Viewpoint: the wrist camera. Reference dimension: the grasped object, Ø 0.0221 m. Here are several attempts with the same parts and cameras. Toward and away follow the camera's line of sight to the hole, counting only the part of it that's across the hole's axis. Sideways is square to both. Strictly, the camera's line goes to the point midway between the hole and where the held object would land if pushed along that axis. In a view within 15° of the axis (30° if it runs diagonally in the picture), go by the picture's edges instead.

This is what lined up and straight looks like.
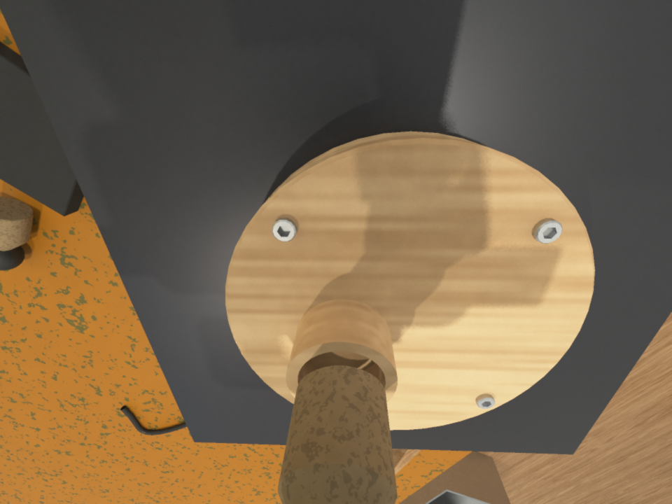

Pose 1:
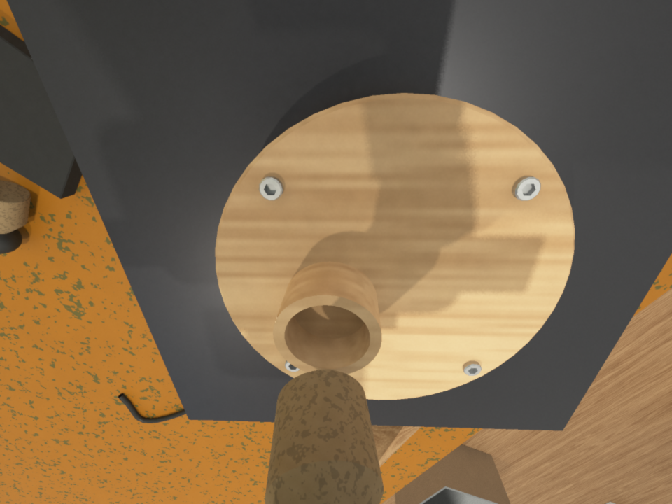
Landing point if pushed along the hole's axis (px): x=325, y=367

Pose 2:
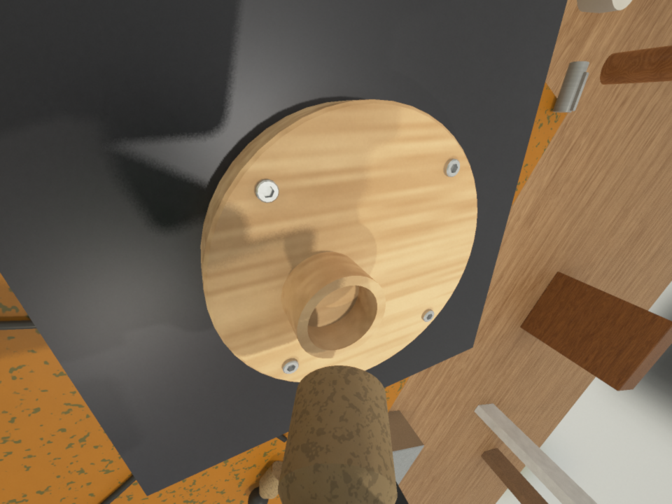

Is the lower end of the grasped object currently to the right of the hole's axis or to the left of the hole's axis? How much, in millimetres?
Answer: Left, 11.5 mm
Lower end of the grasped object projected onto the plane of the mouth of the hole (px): x=316, y=349

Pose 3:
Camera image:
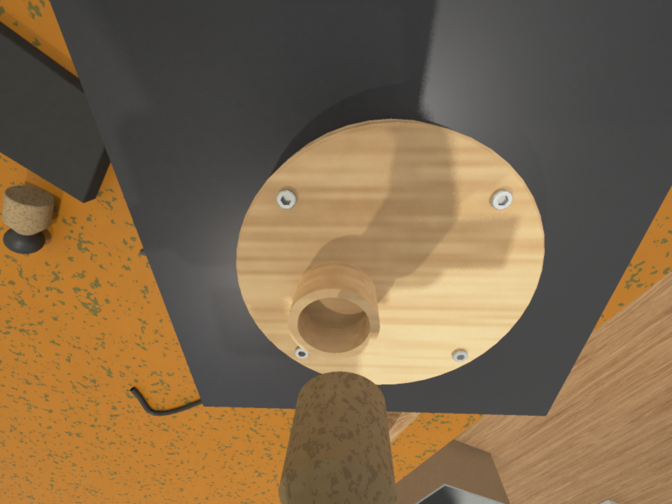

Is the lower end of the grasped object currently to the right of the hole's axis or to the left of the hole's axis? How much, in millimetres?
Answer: Right, 3.4 mm
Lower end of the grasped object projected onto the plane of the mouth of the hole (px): x=343, y=339
